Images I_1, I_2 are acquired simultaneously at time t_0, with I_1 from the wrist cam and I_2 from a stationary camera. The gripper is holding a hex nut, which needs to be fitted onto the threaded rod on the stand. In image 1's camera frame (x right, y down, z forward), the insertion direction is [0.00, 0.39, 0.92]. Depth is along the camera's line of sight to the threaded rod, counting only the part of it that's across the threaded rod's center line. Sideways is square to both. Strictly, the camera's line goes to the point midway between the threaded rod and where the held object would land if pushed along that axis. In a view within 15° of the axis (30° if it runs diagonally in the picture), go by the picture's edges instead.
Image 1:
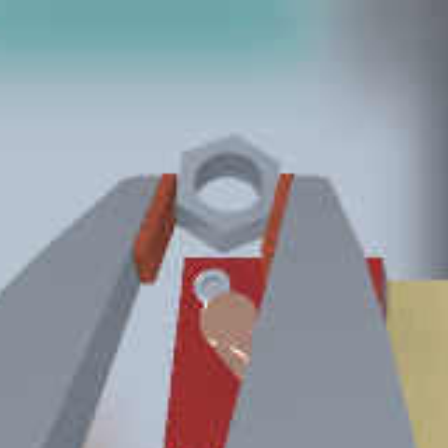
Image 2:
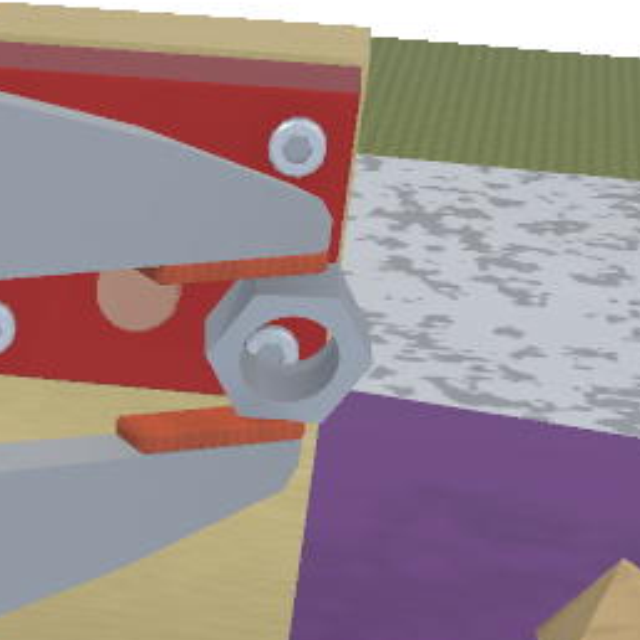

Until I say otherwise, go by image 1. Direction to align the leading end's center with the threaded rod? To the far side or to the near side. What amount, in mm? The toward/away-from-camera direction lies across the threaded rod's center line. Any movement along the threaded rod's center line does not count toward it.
near side, 11.8 mm

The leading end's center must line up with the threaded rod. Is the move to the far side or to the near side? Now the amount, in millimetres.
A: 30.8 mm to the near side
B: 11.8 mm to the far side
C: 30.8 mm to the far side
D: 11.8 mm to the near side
D

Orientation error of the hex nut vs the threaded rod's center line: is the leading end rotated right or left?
left

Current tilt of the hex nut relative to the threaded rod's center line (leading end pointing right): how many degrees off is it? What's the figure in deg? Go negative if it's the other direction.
-14

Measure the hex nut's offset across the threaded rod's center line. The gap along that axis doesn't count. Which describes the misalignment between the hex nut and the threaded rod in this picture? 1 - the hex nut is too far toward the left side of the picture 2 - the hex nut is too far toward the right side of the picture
2

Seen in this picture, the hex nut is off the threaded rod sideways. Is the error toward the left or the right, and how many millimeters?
Toward the right, 7.7 mm
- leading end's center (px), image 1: [227, 206]
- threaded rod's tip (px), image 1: [227, 318]
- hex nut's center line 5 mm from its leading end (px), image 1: [228, 188]
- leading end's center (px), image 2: [286, 321]
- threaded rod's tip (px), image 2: [136, 292]
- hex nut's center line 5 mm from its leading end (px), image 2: [288, 349]
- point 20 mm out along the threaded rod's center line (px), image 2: [117, 355]
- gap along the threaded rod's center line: 5.5 mm
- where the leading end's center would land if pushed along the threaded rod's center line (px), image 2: [288, 304]
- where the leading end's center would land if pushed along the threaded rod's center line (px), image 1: [235, 221]

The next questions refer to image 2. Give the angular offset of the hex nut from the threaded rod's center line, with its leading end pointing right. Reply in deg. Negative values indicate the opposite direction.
-7

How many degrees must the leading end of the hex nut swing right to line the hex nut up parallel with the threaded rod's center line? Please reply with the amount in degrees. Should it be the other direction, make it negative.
7
